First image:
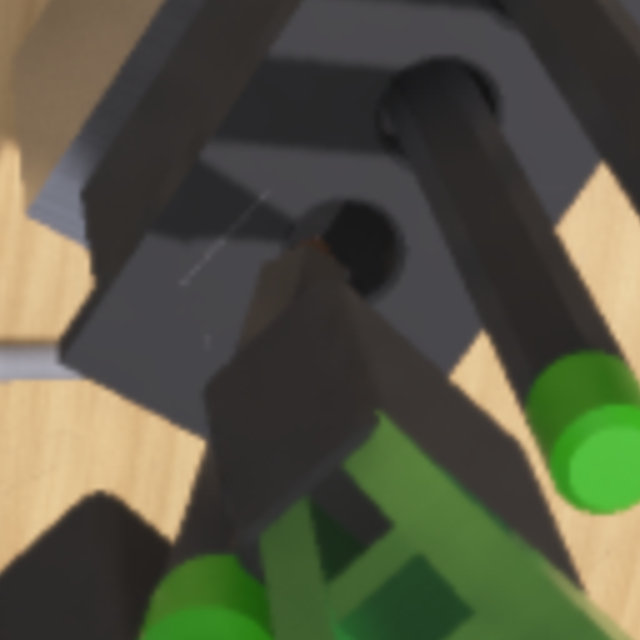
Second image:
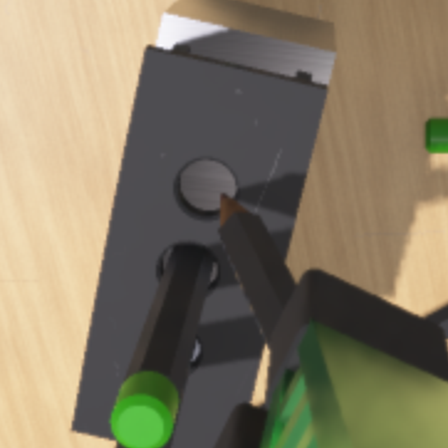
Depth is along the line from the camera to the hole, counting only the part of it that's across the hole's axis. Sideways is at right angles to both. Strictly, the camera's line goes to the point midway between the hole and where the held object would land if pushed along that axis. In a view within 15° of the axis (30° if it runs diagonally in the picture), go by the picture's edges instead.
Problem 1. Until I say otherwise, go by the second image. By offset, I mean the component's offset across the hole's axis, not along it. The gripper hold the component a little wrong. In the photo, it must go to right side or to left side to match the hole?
Left side
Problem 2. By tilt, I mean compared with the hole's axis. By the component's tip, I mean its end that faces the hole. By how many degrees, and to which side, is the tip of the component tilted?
15° to the left
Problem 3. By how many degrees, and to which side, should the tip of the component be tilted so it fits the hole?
15° to the right
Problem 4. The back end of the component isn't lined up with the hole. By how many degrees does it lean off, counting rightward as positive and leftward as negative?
+15°
